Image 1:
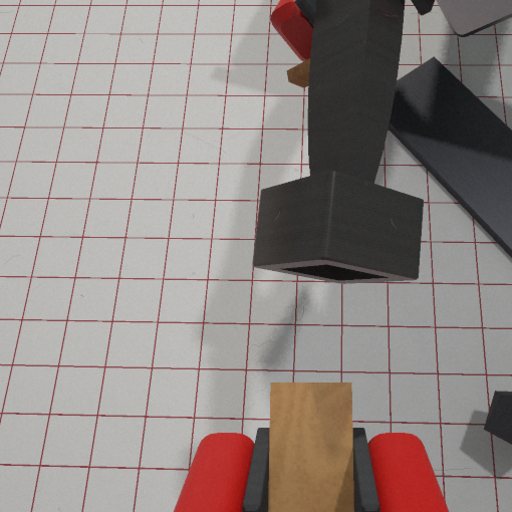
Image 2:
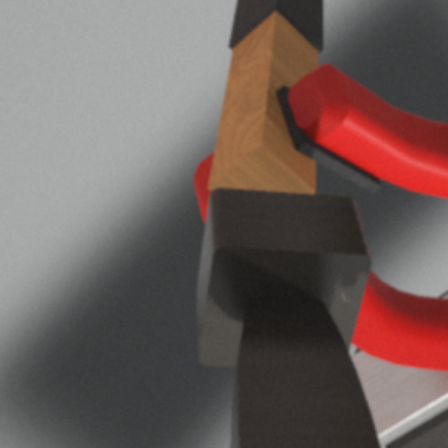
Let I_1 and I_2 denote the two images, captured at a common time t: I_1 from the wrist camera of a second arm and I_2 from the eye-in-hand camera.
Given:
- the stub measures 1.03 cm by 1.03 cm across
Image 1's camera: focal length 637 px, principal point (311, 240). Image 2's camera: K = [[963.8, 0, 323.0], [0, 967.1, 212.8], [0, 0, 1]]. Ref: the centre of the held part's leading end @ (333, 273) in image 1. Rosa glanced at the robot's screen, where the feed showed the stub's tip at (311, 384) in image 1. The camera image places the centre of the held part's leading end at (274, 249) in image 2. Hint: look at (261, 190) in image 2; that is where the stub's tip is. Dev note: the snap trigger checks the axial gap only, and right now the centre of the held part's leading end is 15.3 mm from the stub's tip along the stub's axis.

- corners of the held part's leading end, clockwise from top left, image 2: (210, 185), (357, 196), (331, 307), (195, 300)
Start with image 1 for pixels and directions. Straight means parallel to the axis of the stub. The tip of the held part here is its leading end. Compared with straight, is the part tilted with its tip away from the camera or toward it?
It's tilted with its tip away from the camera.
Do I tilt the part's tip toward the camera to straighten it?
Yes.
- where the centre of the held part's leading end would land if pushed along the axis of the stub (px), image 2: (279, 178)
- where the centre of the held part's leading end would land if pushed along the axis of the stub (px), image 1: (334, 384)
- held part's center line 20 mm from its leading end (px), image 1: (346, 138)
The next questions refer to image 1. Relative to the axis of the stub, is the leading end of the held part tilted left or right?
left
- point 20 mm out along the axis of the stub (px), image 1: (311, 241)
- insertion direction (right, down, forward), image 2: [0.01, -0.59, 0.81]
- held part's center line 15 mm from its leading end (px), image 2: (286, 334)
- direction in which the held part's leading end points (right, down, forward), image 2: [-0.13, -0.59, 0.80]
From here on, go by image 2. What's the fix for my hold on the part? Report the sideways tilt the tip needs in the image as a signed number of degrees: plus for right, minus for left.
8°
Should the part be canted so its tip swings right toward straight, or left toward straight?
Right
